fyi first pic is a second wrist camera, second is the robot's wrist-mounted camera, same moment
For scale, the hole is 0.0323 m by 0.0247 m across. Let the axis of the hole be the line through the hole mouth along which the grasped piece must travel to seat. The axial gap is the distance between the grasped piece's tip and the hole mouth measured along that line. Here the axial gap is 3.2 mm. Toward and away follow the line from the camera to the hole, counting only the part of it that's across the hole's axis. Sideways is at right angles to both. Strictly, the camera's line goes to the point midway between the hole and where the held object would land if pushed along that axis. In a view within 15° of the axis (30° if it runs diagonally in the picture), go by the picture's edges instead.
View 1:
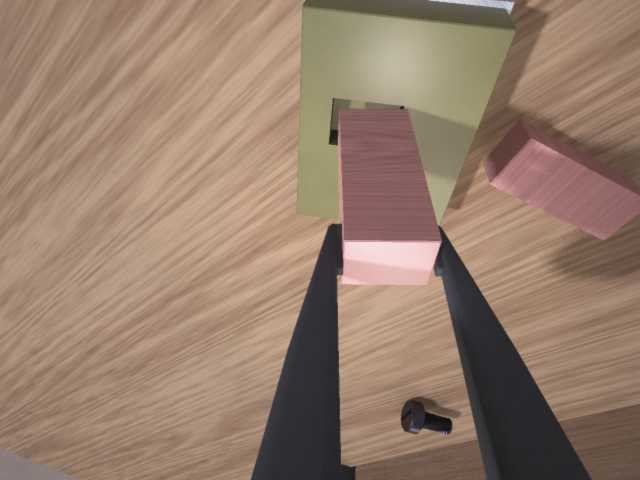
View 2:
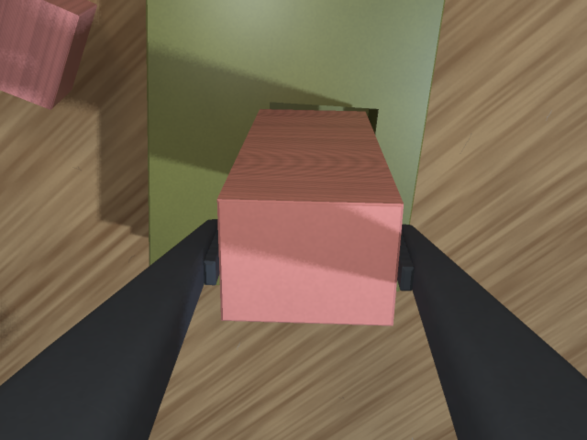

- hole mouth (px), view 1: (364, 126)
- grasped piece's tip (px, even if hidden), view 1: (371, 130)
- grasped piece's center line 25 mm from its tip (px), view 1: (375, 163)
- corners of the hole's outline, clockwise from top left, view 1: (332, 97), (404, 106), (393, 152), (328, 144)
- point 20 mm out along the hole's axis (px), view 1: (362, 150)
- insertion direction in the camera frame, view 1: [0.12, -0.73, 0.68]
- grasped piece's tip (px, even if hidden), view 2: (311, 148)
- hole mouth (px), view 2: (320, 146)
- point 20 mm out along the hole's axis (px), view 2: (329, 164)
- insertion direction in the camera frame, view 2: [-0.07, -0.36, 0.93]
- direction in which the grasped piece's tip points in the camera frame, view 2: [0.03, -0.36, 0.93]
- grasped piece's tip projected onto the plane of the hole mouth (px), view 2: (310, 145)
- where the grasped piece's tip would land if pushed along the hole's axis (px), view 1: (371, 127)
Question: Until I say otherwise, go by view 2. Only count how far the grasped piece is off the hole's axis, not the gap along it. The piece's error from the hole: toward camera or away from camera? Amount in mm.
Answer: Toward camera, 1.5 mm.
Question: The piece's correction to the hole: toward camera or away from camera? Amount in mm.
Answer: Away from camera, 1.5 mm.
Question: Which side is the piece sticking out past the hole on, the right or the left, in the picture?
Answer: left
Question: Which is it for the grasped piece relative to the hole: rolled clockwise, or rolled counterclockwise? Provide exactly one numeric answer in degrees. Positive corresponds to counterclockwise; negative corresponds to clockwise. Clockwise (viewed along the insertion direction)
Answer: 3
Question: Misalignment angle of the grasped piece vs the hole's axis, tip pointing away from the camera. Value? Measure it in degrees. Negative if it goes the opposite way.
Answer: 3
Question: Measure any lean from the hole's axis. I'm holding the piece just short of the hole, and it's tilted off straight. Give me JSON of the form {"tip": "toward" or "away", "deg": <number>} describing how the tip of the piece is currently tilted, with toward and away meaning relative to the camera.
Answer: {"tip": "away", "deg": 3}
